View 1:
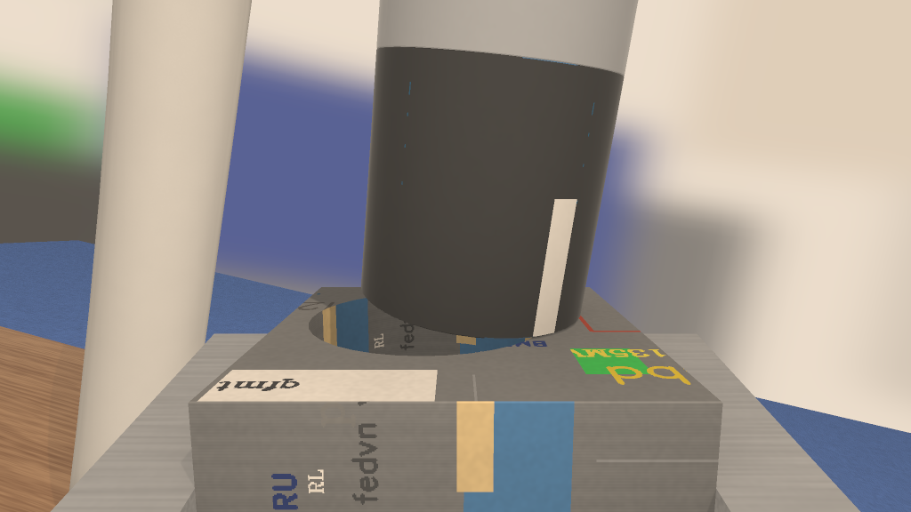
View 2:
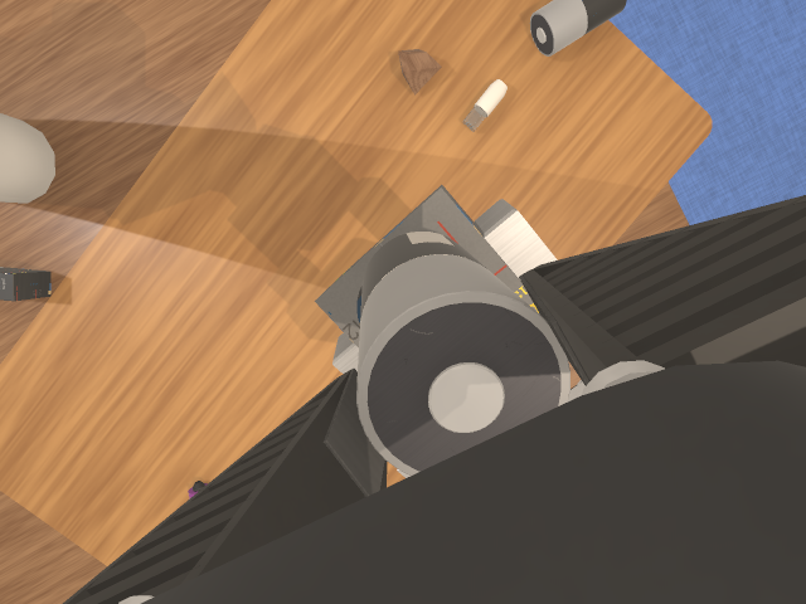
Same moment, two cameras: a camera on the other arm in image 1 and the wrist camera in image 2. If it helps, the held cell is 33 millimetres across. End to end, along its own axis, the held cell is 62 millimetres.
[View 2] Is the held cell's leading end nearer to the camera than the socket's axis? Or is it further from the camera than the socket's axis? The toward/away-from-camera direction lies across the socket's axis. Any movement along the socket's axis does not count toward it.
Nearer
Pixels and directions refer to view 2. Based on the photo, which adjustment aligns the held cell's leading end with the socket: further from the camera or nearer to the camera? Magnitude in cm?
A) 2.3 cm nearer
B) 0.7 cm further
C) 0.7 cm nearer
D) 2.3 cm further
B
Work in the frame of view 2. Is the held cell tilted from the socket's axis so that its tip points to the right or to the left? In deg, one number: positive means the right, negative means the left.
-9
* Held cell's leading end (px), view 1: [470, 293]
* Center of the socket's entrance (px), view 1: [428, 317]
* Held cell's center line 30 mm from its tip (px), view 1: [496, 88]
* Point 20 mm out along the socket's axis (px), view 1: [427, 179]
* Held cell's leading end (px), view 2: [420, 289]
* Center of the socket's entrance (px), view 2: [413, 310]
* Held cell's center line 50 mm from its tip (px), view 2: [452, 365]
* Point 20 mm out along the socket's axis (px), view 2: [408, 333]
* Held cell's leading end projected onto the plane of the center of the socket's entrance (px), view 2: [420, 287]
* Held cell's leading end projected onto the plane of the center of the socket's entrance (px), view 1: [470, 310]
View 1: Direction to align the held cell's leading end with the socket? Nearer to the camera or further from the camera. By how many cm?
Nearer, 0.4 cm
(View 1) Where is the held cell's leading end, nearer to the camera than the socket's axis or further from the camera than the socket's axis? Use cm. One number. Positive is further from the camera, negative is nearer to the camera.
0.4
